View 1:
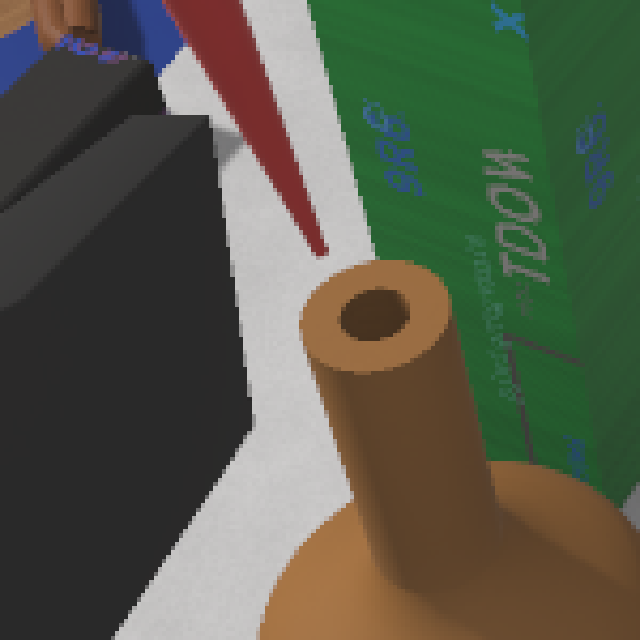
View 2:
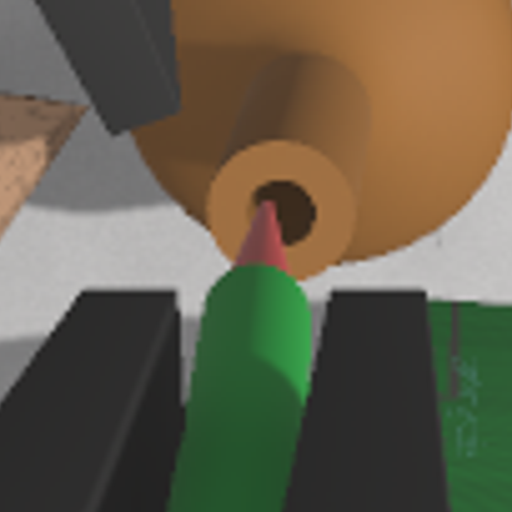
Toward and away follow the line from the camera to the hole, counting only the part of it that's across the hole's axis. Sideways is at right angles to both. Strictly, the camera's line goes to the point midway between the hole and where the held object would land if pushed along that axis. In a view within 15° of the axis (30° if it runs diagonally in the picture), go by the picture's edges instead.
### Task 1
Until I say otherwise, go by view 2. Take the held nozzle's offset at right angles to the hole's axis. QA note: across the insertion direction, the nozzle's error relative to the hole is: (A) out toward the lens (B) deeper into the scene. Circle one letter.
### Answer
A

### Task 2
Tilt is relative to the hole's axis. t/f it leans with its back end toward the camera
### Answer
true

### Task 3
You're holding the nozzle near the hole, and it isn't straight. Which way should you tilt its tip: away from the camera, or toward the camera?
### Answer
toward

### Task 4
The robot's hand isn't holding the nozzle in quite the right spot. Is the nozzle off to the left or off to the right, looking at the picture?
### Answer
It's off to the left.

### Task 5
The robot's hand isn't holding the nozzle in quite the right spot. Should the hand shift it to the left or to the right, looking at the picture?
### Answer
It should shift it to the right.

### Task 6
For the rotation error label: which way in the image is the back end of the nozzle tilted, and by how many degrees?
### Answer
Right, 2°
